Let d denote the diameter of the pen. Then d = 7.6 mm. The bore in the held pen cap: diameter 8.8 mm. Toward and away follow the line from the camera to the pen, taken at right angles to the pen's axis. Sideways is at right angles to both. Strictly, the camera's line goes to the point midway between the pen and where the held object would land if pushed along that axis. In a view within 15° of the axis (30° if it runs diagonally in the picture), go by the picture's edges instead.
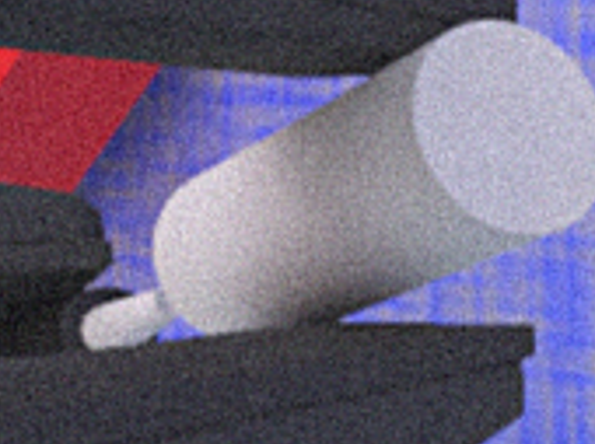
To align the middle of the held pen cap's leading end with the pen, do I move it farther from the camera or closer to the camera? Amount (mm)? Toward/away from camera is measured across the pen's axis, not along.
0.4 mm closer

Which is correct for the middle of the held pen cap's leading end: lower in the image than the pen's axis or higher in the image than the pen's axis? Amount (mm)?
0.4 mm higher

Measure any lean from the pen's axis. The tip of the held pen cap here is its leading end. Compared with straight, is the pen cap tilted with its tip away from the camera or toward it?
It's tilted with its tip away from the camera.
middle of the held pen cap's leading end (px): [248, 257]
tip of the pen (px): [170, 302]
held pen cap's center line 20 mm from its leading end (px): [410, 178]

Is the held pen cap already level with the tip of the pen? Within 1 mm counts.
no
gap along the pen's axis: 9.8 mm
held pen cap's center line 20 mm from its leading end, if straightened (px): [431, 168]
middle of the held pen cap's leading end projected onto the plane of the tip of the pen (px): [172, 295]
